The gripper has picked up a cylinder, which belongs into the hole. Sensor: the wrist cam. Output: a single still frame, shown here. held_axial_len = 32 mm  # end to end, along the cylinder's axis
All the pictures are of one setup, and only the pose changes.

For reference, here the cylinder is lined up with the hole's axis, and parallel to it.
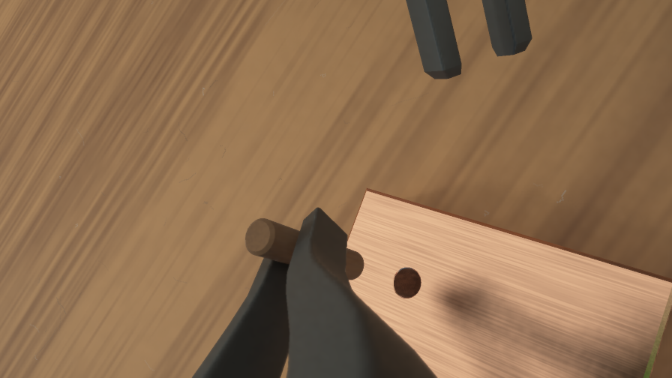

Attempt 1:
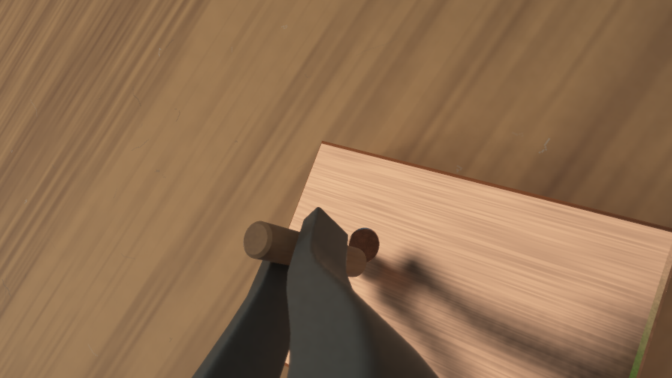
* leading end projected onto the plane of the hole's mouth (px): [362, 265]
